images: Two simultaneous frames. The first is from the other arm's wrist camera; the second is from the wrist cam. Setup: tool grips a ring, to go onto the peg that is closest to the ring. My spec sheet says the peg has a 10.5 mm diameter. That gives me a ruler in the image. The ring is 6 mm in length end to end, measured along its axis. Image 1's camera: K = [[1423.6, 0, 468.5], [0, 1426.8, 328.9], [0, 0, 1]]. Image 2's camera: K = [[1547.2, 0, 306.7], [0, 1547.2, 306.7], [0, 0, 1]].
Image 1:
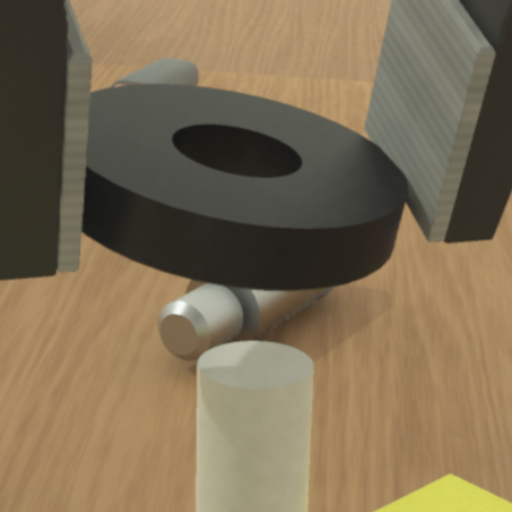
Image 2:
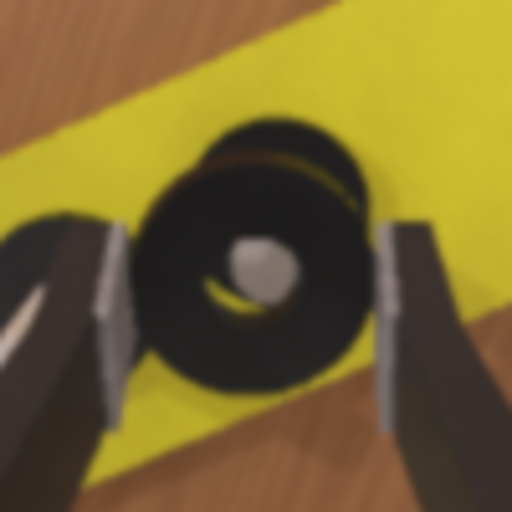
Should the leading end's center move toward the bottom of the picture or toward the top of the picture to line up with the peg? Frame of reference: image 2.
Down
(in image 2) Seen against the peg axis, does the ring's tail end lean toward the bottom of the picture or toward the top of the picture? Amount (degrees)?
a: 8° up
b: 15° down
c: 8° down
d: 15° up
c
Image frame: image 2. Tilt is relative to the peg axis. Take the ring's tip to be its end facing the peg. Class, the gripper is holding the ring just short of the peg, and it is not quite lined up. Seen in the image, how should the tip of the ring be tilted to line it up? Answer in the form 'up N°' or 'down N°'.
down 8°
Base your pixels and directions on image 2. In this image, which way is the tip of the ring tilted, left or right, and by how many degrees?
Left, 7 degrees
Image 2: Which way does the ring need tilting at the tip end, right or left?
Right
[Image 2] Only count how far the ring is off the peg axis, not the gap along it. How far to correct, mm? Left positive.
-2.2 mm
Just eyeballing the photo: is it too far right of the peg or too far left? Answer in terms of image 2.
It's too far left.
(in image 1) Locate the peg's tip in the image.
(255, 364)
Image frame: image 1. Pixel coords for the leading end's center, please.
(226, 210)
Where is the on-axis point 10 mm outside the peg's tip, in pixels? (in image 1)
(258, 261)
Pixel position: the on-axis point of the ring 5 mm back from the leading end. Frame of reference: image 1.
(236, 158)
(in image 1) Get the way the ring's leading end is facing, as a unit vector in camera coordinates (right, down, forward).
[-0.24, 0.87, 0.44]
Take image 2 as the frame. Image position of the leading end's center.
(250, 267)
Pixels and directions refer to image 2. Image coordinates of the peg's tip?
(271, 265)
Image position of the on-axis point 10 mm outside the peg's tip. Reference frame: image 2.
(269, 281)
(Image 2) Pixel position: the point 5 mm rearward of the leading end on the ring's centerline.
(254, 281)
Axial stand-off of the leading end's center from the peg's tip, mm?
14.0 mm
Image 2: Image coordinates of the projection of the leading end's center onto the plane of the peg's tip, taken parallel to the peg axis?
(254, 246)
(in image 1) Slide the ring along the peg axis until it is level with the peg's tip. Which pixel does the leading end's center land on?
(224, 355)
